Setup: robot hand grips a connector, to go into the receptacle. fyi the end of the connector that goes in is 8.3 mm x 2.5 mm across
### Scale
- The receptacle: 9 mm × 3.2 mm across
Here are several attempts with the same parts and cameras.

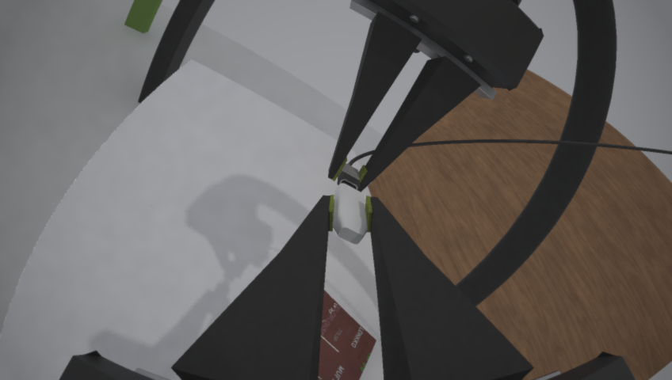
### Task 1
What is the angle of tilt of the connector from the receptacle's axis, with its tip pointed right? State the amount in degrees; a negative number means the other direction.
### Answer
0

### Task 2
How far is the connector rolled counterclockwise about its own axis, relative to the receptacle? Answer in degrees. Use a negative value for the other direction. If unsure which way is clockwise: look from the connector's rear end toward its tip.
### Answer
0

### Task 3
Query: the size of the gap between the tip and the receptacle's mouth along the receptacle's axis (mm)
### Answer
2

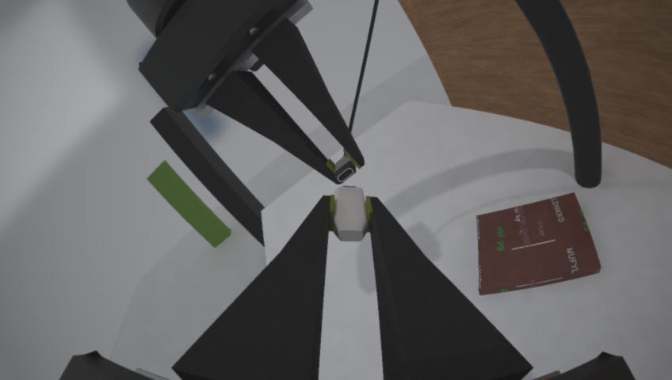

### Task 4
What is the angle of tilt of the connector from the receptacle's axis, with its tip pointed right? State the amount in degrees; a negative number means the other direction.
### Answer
0

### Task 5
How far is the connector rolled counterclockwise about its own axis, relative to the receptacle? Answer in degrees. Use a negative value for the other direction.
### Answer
-43

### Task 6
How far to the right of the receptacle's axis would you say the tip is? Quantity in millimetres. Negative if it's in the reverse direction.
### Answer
2

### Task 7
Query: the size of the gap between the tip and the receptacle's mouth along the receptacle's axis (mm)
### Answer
9

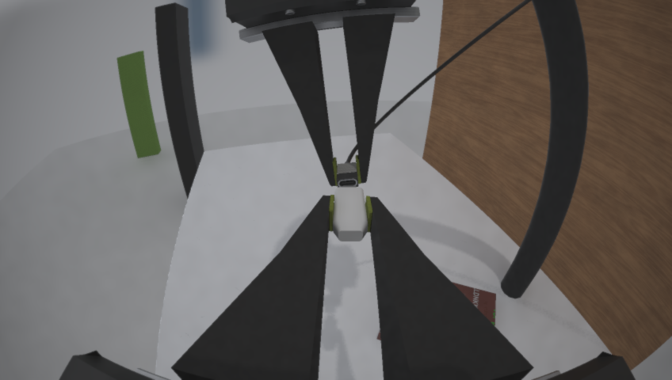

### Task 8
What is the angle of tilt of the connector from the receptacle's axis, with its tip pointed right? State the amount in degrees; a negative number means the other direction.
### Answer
0

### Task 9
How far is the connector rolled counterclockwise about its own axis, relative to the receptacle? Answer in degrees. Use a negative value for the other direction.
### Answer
-7

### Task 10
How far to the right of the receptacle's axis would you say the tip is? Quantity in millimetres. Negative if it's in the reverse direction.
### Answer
1

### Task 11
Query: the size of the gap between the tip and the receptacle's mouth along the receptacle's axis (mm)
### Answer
3

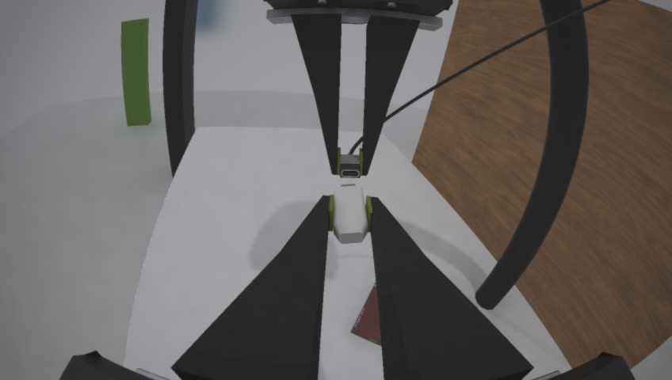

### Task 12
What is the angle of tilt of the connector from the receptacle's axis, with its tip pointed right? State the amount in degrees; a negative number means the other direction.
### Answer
-1

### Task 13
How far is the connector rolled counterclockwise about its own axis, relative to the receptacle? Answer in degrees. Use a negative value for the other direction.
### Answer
7

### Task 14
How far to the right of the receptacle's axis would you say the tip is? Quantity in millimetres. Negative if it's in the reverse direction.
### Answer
-1

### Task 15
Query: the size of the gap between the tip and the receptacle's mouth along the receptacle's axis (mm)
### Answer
9

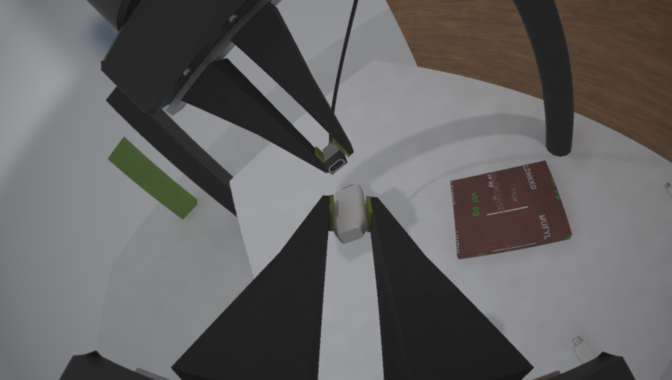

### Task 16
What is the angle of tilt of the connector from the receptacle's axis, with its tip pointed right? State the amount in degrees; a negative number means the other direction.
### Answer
6

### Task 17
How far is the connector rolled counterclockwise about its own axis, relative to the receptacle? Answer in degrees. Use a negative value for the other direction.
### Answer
-16

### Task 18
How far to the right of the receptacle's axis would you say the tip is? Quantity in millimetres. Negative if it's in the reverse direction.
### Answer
3

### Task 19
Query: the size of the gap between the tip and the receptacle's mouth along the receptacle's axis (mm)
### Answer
12

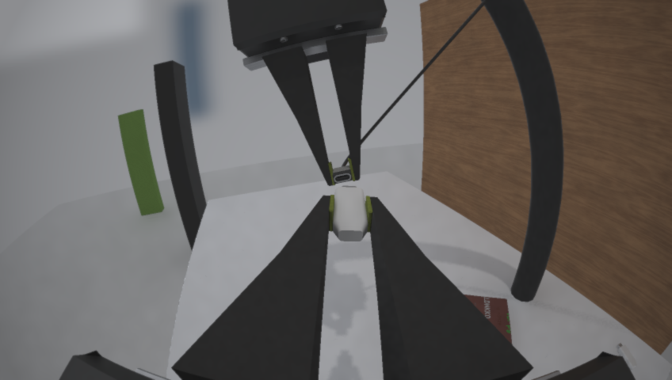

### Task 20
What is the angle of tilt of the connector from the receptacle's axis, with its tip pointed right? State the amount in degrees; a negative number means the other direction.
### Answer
1

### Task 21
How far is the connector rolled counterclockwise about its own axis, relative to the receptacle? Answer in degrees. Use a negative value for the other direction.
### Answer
-14

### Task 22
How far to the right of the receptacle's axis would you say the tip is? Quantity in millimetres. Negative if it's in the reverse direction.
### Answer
3

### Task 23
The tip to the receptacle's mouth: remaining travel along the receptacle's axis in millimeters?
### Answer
Hard to tell when looking along the axis: about 17 to 34 mm. A side view would settle it.
